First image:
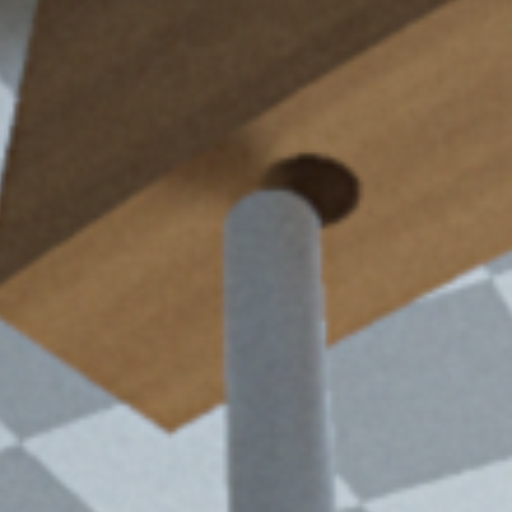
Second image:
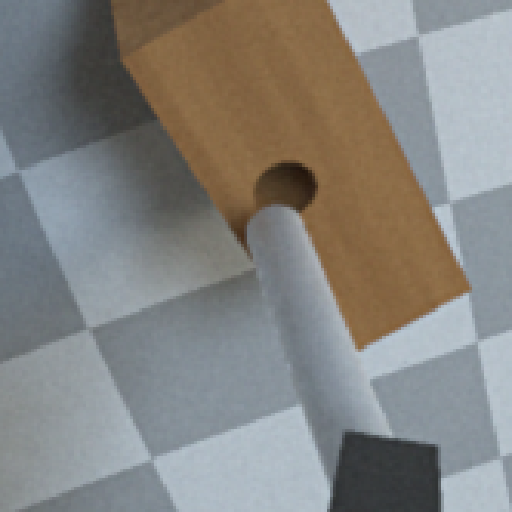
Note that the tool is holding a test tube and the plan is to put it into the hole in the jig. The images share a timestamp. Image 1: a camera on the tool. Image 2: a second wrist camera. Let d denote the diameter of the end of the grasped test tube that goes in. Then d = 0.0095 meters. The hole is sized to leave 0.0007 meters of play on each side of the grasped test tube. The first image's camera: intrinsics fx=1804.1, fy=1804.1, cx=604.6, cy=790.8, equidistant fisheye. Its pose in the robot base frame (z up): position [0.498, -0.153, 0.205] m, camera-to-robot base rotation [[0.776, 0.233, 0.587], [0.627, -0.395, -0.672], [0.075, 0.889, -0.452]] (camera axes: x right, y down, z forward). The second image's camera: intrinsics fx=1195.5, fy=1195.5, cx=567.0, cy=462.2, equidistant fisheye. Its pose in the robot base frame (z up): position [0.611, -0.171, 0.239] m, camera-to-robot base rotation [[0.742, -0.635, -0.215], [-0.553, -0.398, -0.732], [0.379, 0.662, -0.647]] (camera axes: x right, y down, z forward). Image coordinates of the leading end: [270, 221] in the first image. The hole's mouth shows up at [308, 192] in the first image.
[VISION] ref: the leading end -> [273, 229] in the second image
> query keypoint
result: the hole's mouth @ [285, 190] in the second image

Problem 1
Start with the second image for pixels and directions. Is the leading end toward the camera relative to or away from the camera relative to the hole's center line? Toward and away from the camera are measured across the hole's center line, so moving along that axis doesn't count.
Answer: away
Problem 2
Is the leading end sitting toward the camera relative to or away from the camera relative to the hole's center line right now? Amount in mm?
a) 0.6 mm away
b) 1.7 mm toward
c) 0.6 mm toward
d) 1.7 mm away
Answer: d
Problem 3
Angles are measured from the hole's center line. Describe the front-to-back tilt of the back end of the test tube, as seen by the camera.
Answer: Leaning toward the camera
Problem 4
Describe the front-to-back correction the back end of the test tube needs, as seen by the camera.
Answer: Leaning away from the camera
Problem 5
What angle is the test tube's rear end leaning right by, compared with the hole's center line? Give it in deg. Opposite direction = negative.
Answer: 0
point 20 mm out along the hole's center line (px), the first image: [303, 335]
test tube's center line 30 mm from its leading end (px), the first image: [279, 449]
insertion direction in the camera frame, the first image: [-0.08, -0.89, 0.45]
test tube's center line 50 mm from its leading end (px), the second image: [340, 407]
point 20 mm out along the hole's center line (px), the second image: [311, 254]
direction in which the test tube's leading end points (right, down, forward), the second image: [-0.36, -0.61, 0.70]
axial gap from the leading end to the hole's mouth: 7.0 mm
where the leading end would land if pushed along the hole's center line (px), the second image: [265, 207]
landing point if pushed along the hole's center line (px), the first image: [273, 174]
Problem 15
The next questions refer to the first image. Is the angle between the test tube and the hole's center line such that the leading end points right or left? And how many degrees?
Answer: left, 3°
